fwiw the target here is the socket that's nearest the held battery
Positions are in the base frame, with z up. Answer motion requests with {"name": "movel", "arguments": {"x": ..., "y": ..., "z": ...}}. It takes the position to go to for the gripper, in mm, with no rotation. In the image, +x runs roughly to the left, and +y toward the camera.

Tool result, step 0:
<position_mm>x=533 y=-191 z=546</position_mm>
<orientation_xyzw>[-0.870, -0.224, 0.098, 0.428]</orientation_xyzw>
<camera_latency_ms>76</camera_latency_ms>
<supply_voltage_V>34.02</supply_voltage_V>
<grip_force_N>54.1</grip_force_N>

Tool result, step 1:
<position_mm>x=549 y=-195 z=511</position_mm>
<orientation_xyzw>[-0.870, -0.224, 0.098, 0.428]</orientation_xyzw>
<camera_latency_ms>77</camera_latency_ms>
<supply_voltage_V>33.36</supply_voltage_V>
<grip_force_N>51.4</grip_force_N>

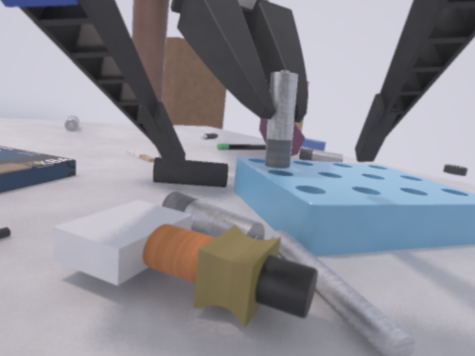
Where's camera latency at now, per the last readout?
77 ms
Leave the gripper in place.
{"name": "movel", "arguments": {"x": 549, "y": -195, "z": 511}}
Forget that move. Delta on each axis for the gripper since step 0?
x=16 y=-4 z=-35
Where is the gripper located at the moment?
x=549 y=-195 z=511
